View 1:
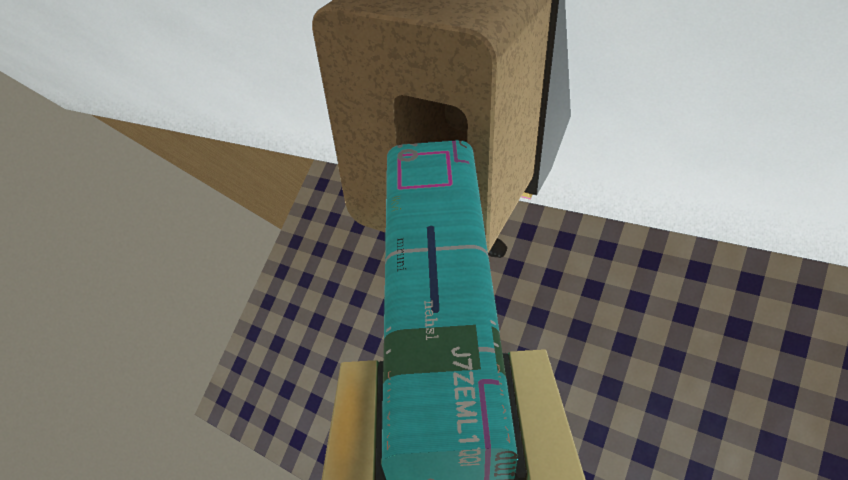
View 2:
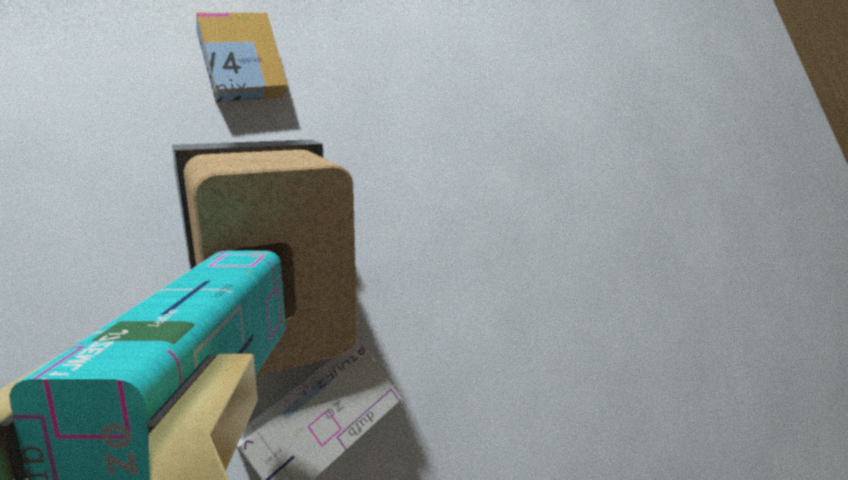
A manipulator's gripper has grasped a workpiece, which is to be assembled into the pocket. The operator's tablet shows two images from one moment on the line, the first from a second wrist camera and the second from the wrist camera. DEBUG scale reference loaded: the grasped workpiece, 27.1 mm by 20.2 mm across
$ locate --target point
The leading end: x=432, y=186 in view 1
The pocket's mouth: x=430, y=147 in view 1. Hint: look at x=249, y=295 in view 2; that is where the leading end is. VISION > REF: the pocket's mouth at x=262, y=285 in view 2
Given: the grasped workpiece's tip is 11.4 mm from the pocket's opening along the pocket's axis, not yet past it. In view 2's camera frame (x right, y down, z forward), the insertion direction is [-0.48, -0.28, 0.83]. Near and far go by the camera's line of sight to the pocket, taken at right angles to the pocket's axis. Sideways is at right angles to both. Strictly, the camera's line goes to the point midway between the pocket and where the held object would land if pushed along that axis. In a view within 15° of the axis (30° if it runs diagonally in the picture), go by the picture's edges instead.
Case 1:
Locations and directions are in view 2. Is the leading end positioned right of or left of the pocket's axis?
Left

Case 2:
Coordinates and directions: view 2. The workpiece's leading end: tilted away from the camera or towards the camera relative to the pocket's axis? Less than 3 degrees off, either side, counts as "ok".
Away

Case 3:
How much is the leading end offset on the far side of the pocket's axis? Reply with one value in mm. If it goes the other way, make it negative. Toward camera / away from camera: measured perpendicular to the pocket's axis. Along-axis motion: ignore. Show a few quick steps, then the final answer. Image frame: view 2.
View 2: leading end at x=249, y=295, pocket at x=262, y=285
View 1: leading end at x=432, y=186, pocket at x=430, y=147
Let g be the gap along the axis, d the offset away from view 2's camera, and s the offset to the right in view 2
s ≈ -4.8 mm
In view 2 it looks 0.5 mm out along the axis: 0.41 g + 0.91 d + 0.03 s = 0.5
In view 1 it looks 6.9 mm out along the axis: 0.68 g - 0.44 d + 0.58 s = 6.9
Solving: g = 11.4 mm, d = -4.4 mm
=> -4.4

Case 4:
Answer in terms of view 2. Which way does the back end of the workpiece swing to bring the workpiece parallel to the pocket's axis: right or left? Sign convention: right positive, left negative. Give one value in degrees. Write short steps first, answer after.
Leading end at x=249, y=295
50 mm back along its center line: x=160, y=385
If it were straight, that would be at x=291, y=384
The difference has a component of 117.1 px left
At about 5.46 px/mm, that's 117.1 / 5.46 = 21.4 mm
Its back end leans asin(21.4 / 50) = 25° that way, so its leading end points right
=> 25
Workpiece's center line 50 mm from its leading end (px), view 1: x=443, y=367
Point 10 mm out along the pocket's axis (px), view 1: x=412, y=169
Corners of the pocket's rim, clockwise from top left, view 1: x=391, y=92, x=467, y=108, x=467, y=199, x=399, y=180
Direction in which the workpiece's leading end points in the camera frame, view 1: [-0.03, -0.74, 0.67]
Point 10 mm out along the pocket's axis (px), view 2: x=269, y=297
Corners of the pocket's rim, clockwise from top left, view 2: x=223, y=250, x=292, y=240, x=297, y=317, x=233, y=331
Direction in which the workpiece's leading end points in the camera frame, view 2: [0.00, -0.24, 0.97]
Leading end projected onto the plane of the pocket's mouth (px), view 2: x=242, y=281
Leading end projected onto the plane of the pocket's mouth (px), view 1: x=451, y=161
